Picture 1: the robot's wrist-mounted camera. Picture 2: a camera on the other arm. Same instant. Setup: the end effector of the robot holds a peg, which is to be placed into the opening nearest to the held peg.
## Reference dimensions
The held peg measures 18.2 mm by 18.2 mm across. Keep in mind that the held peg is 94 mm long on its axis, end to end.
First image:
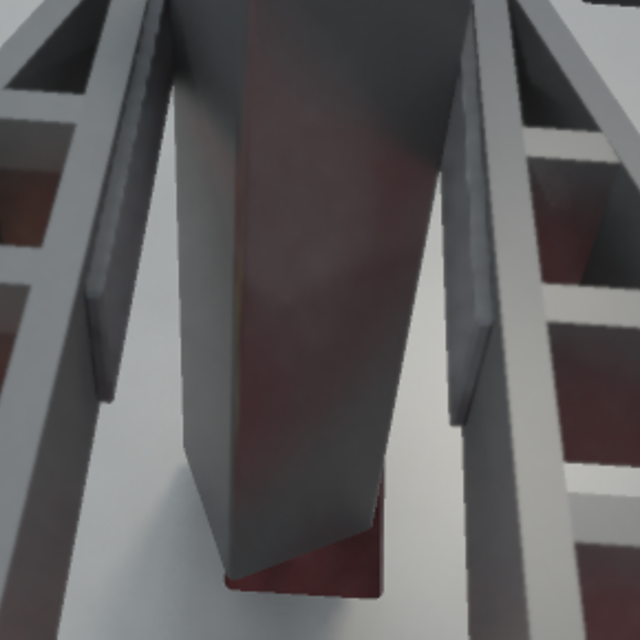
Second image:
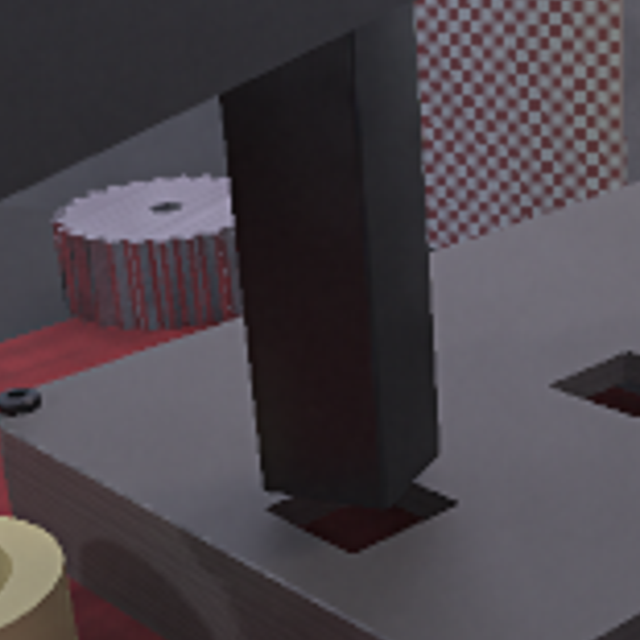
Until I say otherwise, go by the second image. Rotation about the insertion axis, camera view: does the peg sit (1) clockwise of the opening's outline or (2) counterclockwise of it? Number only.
2

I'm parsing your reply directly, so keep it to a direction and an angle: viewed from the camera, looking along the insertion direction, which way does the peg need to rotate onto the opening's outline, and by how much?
clockwise 24°

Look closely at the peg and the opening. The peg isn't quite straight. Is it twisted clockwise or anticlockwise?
anticlockwise

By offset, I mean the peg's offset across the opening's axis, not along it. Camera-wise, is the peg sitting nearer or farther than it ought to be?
farther

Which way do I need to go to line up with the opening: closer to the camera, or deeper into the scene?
Closer to the camera.

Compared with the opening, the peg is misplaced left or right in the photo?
Left

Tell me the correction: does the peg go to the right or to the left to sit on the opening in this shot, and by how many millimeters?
To the right, 1 millimeter
